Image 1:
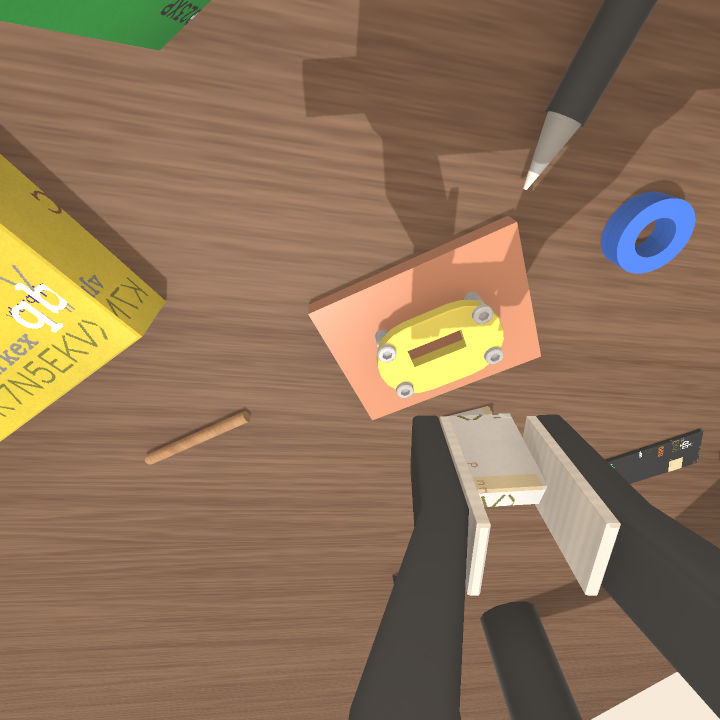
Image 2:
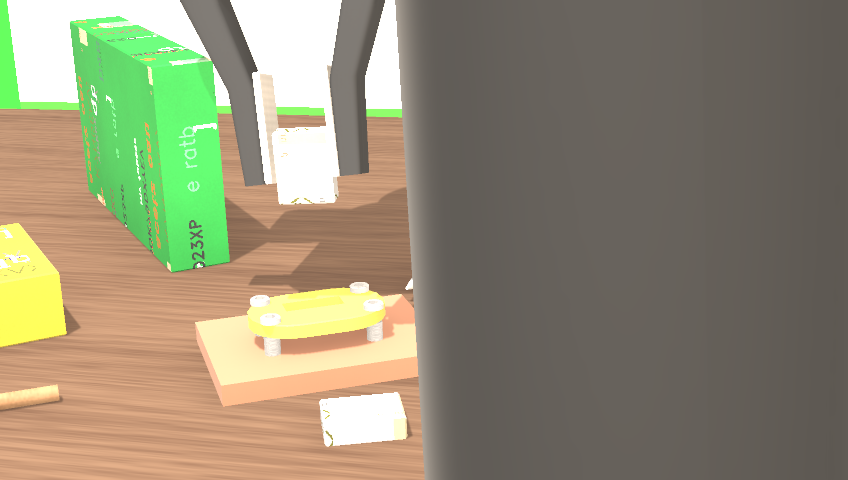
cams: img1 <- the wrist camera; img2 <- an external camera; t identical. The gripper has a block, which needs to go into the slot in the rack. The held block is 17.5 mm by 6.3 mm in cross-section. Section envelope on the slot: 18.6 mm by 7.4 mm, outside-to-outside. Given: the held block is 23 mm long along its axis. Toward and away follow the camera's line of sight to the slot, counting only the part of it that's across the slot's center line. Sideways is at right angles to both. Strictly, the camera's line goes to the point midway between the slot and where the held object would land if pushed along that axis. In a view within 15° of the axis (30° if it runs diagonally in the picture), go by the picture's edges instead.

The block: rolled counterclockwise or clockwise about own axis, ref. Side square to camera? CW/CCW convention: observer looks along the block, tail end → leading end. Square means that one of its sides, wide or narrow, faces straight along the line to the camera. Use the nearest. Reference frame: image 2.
clockwise

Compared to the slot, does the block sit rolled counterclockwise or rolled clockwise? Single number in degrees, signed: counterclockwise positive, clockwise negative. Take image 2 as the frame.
-23

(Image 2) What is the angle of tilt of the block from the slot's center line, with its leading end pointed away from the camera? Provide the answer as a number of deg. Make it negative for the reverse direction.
0

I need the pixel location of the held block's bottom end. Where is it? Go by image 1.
(473, 422)

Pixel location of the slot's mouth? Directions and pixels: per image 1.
(437, 348)

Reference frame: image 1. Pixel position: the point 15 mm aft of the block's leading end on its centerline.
(492, 469)

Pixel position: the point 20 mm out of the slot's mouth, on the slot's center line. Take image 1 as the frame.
(454, 387)

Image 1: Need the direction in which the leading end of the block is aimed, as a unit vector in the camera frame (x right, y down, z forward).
[-0.06, -0.60, 0.80]

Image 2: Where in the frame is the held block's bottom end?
(309, 201)

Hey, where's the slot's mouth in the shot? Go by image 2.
(313, 303)

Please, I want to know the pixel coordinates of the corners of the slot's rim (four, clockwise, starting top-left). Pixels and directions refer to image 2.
(281, 303), (339, 296), (344, 303), (286, 311)

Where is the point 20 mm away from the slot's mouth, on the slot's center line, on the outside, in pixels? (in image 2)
(309, 243)

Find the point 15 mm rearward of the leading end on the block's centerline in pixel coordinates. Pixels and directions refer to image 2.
(304, 154)

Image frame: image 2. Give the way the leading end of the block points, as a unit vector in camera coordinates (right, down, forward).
[0.07, 0.95, 0.31]

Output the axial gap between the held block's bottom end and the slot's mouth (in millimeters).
33.7

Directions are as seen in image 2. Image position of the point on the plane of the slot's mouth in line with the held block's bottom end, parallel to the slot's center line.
(315, 304)

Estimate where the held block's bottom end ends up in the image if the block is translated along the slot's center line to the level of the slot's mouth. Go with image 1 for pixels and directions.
(439, 349)

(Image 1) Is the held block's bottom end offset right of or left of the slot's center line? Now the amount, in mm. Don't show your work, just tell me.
0.7 mm right

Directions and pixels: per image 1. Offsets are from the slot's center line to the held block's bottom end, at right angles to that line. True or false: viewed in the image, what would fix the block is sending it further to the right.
False
